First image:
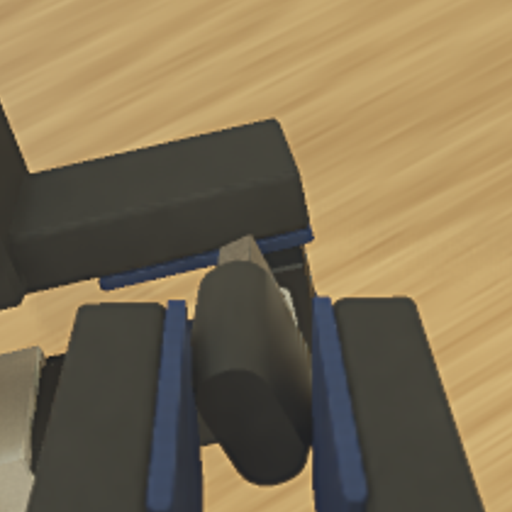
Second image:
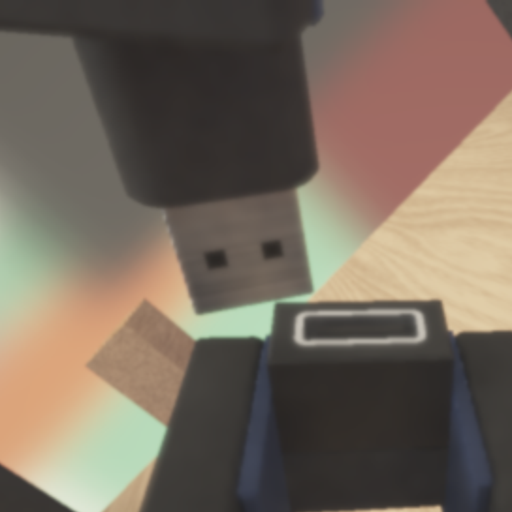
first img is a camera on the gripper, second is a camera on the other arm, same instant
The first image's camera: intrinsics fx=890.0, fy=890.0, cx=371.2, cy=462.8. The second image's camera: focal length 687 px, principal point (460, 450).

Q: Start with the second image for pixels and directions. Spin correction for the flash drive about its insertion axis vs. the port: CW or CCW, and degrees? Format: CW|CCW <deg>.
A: CW 14
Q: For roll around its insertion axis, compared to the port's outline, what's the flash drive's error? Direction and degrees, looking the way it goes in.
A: Counterclockwise 14°
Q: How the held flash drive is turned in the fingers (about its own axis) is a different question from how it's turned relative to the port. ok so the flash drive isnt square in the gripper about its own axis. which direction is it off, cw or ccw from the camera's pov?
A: ccw
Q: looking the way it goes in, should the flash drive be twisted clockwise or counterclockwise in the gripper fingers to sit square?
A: clockwise
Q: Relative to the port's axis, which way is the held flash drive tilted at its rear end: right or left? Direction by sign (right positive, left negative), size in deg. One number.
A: -3
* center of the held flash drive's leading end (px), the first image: (257, 281)
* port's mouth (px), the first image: (275, 335)
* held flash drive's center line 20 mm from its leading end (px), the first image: (254, 359)
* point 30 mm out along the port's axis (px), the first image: (287, 472)
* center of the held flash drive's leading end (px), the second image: (253, 294)
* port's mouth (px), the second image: (360, 327)
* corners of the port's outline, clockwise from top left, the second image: (303, 315), (415, 313), (419, 338), (301, 341)
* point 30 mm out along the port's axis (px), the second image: (345, 10)
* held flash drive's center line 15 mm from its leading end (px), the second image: (217, 147)
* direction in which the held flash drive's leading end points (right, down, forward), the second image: [-0.01, 0.71, 0.70]
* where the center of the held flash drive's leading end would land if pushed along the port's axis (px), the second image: (259, 330)
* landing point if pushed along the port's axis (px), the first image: (256, 265)
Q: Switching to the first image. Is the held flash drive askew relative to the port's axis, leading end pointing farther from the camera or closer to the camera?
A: farther
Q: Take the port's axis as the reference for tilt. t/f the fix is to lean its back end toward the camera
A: false
